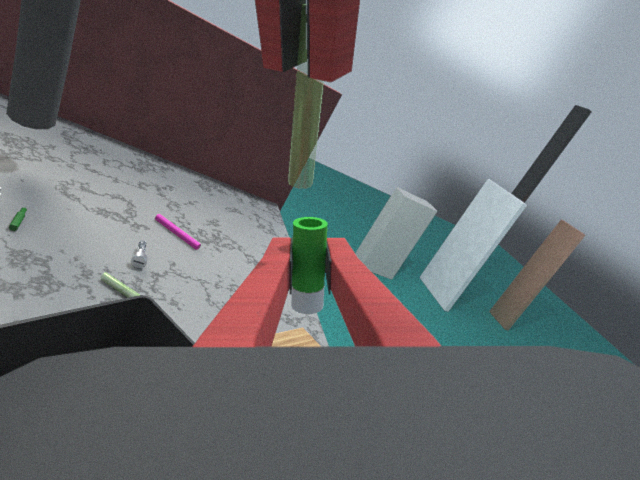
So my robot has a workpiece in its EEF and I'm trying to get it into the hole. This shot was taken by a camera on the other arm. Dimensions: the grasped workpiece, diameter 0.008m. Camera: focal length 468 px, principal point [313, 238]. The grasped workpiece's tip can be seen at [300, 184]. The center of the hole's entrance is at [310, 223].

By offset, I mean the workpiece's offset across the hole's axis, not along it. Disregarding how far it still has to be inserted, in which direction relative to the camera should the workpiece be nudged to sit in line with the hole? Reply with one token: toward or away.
away

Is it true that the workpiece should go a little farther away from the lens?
Yes

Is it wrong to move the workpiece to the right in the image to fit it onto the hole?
No

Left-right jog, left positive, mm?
-3.8 mm

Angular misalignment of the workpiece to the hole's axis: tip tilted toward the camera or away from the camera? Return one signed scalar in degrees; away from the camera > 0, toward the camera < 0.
5

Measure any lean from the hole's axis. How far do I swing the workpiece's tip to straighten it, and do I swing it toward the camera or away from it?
5°, toward the camera
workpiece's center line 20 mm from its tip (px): [305, 123]
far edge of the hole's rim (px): [310, 218]
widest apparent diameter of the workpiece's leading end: 22 px
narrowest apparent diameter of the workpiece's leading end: 8 px
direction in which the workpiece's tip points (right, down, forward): [-0.10, 0.88, 0.47]
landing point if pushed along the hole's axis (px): [299, 228]
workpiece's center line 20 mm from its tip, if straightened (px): [302, 121]
